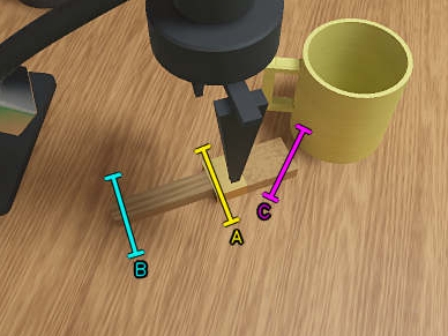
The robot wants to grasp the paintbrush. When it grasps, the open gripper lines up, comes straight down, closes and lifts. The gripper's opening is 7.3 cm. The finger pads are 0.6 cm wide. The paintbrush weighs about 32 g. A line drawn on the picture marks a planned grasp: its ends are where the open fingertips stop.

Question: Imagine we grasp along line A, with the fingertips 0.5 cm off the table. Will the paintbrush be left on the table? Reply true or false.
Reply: false
